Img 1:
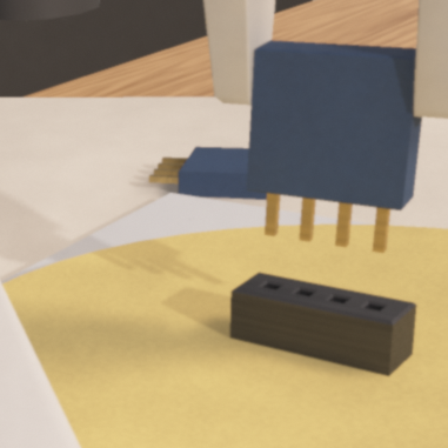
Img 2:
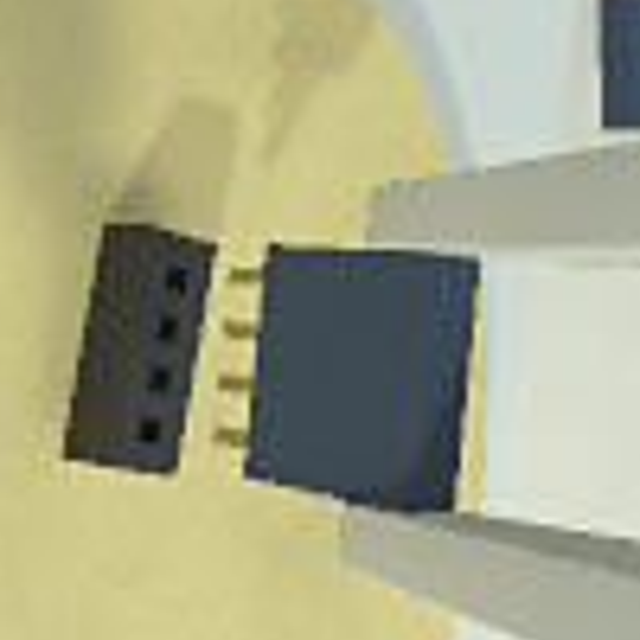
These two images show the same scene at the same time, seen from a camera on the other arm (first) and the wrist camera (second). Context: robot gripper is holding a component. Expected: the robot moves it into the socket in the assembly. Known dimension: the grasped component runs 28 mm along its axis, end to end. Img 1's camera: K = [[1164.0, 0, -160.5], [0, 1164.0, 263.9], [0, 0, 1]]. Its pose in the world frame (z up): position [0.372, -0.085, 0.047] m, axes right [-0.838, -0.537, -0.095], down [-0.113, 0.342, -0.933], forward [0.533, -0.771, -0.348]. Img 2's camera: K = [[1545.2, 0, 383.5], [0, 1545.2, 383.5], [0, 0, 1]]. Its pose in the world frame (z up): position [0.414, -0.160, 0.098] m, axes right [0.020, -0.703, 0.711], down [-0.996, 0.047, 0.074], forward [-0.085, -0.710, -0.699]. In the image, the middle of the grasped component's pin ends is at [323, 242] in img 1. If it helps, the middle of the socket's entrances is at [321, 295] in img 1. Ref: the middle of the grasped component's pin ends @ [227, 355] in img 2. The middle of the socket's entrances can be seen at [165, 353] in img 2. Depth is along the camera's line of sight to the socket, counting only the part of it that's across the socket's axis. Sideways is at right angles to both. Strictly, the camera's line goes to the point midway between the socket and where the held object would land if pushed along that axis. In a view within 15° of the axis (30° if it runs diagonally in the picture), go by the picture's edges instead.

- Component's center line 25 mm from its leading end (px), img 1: [337, 72]
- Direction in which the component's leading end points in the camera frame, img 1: [0.07, 0.93, 0.37]
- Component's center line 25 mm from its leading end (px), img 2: [416, 381]
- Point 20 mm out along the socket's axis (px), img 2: [303, 367]
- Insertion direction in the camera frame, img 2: [-0.71, -0.07, 0.70]
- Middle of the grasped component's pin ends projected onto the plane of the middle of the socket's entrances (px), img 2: [176, 350]
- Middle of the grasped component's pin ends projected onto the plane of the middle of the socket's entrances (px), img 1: [321, 291]
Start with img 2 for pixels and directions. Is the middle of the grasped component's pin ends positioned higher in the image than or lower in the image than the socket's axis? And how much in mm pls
Higher, 0.4 mm
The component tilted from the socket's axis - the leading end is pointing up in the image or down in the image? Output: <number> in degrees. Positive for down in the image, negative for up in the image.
-2
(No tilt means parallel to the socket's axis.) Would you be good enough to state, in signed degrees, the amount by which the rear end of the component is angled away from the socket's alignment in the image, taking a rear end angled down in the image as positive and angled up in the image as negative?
+2°
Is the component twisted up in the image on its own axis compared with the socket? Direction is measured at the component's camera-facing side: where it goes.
No
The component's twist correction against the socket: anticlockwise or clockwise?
The twist correction is clockwise.
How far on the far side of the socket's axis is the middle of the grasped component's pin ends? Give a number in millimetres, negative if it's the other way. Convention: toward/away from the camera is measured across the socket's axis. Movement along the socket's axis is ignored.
1.3
